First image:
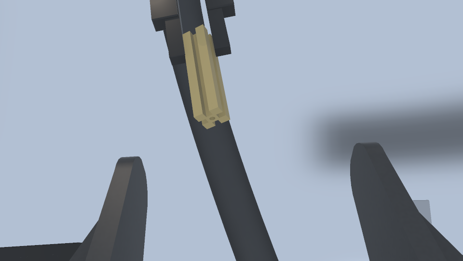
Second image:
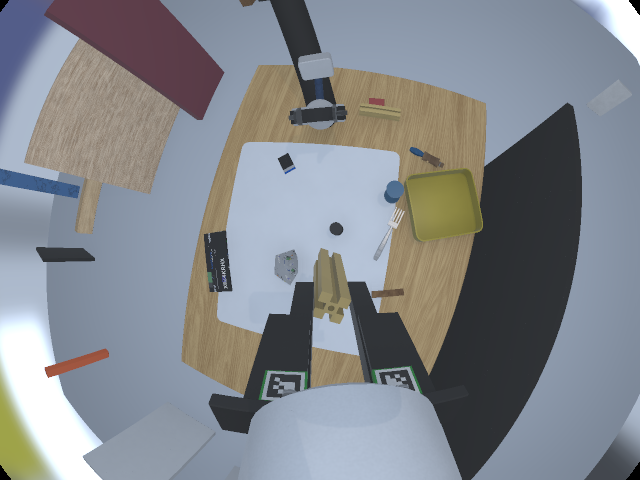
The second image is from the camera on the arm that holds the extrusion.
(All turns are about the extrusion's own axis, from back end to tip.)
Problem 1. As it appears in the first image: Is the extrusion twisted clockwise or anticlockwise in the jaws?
Anticlockwise

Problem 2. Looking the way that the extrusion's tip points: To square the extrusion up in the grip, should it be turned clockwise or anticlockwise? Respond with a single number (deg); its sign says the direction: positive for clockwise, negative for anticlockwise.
-20

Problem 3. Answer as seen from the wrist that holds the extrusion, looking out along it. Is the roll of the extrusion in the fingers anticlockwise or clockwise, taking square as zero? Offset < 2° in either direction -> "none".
Clockwise

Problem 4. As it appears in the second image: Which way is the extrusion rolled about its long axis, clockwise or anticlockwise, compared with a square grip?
Clockwise
